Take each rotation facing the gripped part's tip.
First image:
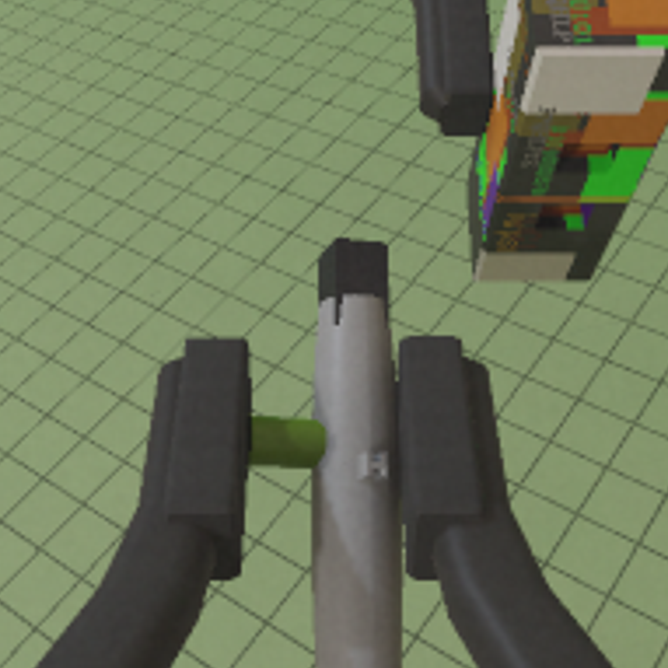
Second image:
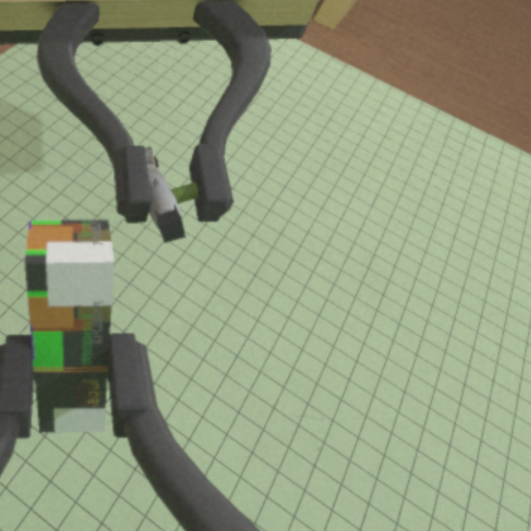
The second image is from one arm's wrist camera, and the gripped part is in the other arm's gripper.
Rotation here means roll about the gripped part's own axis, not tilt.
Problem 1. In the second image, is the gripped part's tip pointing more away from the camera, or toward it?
toward

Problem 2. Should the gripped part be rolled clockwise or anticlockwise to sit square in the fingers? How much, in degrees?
clockwise, 17°
